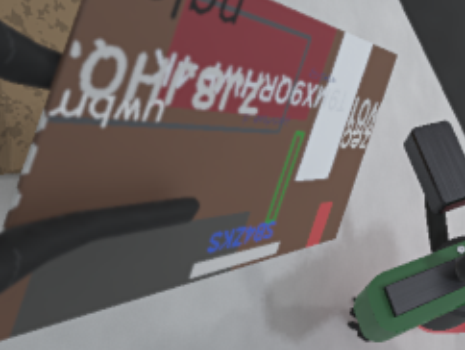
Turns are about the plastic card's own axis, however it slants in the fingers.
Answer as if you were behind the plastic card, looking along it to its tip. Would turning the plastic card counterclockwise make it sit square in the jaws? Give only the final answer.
Yes
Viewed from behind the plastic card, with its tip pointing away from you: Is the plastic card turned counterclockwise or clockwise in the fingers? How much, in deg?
Clockwise, 20 degrees
